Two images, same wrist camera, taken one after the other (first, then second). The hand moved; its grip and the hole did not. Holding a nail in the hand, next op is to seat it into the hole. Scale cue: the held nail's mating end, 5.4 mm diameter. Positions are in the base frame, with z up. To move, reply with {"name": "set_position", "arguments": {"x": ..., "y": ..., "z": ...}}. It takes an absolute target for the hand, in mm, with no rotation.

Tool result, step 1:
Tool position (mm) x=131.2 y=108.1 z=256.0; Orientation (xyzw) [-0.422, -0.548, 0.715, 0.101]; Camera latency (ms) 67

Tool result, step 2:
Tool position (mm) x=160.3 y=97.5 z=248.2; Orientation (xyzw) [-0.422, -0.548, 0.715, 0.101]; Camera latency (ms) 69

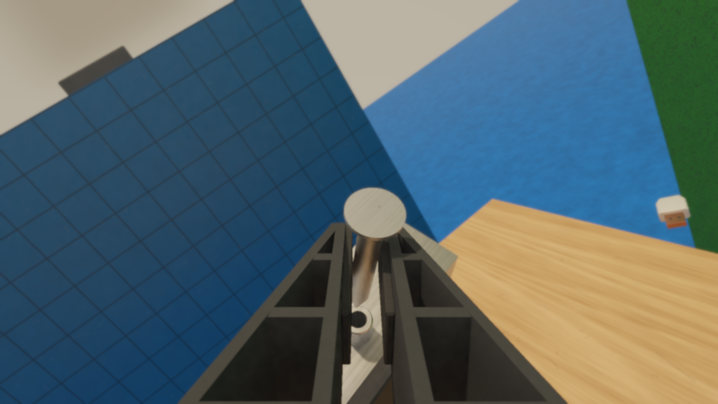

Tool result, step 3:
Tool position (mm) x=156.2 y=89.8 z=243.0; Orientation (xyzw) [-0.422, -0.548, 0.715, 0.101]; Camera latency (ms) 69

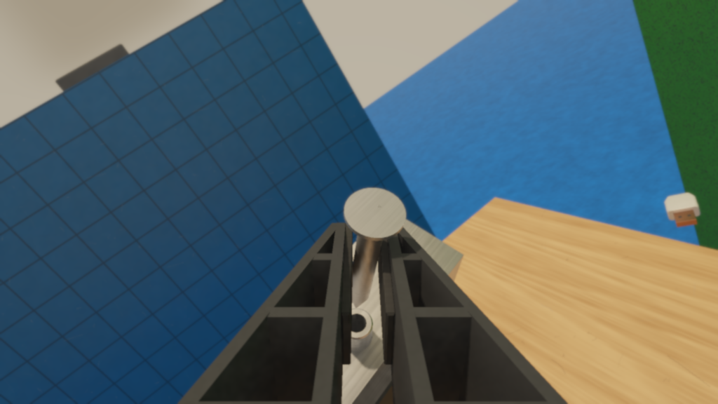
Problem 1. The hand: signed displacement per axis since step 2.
x=-4.1 y=-7.7 z=-5.2
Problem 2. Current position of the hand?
x=156.2 y=89.8 z=243.0
